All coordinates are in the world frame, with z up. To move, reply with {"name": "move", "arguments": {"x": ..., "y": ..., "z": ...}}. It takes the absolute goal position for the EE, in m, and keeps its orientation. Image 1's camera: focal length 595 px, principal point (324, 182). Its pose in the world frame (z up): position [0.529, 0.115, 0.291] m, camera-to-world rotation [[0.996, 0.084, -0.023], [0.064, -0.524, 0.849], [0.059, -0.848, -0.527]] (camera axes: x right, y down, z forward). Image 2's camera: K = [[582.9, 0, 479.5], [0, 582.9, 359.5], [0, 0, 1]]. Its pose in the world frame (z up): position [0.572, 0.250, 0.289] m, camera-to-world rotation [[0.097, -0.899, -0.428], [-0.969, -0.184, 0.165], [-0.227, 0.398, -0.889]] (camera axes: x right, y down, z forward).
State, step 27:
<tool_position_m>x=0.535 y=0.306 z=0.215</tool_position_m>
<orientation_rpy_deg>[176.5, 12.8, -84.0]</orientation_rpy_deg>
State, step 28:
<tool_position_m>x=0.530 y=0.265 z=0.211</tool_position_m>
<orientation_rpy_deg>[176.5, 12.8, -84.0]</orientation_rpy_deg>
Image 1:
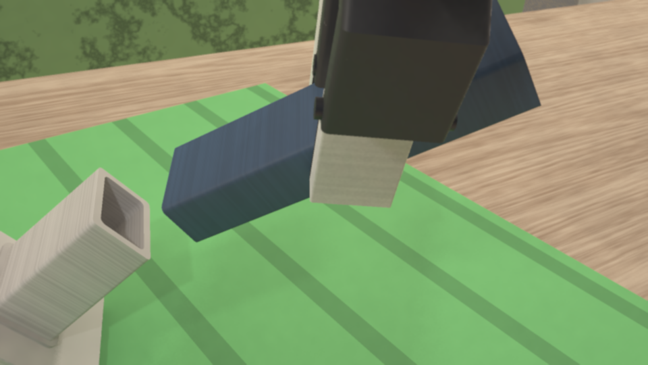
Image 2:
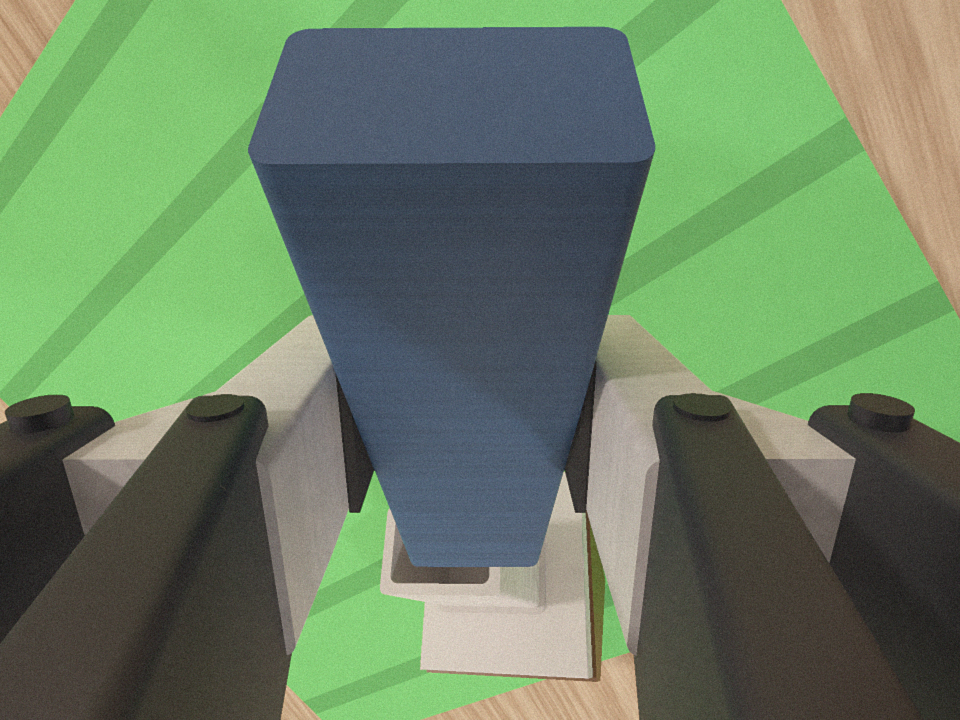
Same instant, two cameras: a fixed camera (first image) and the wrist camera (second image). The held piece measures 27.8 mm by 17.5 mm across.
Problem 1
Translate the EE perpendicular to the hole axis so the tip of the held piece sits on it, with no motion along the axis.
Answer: {"name": "move", "arguments": {"x": 0.524, "y": 0.283, "z": 0.212}}
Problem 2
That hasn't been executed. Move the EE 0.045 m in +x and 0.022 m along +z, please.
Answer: {"name": "move", "arguments": {"x": 0.575, "y": 0.265, "z": 0.233}}
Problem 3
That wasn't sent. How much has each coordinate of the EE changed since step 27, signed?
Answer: x=-0.005 y=-0.041 z=-0.004
